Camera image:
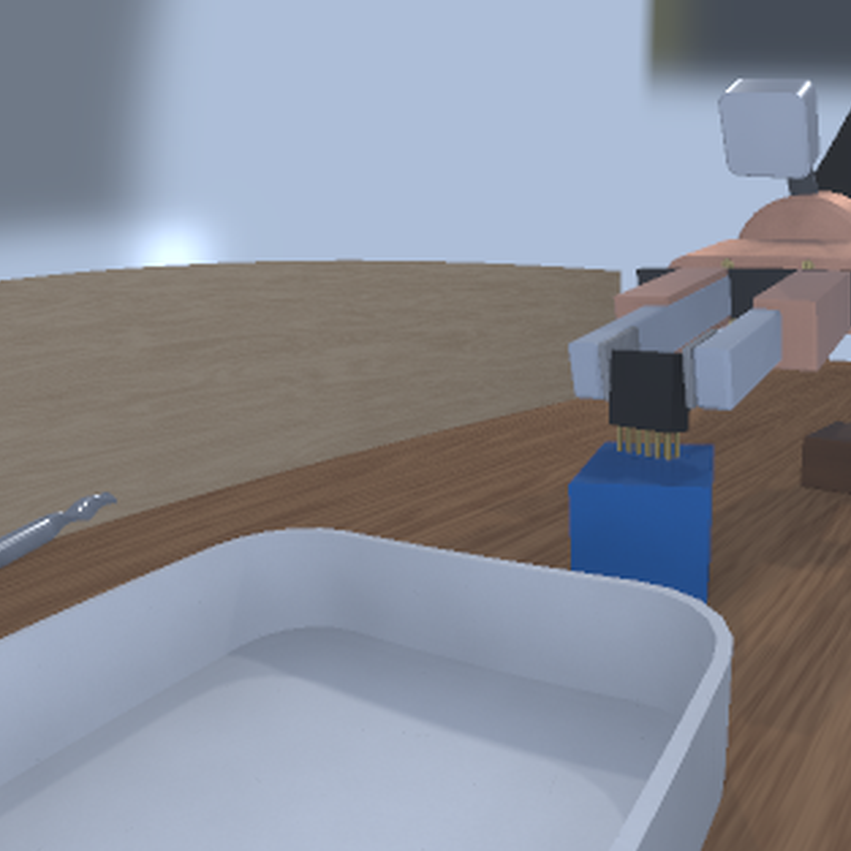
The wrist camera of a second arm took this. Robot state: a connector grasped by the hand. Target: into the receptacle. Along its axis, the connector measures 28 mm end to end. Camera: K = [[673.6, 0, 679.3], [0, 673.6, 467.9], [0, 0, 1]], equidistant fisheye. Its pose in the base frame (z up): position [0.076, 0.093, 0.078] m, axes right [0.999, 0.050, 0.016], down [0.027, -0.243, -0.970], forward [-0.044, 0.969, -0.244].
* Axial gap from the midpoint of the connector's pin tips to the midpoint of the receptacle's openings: 0.4 mm
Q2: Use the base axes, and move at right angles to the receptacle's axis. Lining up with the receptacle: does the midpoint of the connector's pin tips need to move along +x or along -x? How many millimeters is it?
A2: +x, 2.4 mm
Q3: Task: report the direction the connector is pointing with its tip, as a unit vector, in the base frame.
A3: [-0.02, -0.05, -1.00]
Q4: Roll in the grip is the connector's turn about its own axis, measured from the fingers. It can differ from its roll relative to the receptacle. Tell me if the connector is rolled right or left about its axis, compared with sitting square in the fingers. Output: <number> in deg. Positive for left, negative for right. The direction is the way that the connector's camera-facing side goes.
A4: 13
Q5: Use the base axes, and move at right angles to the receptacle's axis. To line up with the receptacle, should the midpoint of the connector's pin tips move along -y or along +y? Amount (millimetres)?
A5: Hard to tell from this view: somewhere between 6.0 mm -y and 8.0 mm +y. I'd look again from closer, or from another side.
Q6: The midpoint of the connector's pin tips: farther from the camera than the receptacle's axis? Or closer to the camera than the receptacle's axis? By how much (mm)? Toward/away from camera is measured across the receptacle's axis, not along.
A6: Can't tell exactly from this view: probably between 6.0 mm closer and 8.0 mm farther. A closer look or another angle would help.
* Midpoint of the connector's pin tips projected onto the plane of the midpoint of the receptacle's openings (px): (647, 455)
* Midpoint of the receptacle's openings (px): (656, 455)
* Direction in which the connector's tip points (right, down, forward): [-0.04, 0.98, 0.20]
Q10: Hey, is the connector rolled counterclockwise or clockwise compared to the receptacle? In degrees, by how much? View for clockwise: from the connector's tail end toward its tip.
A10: Clockwise, 34 degrees
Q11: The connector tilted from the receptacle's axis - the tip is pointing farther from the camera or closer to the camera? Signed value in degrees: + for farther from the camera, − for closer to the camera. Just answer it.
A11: -3
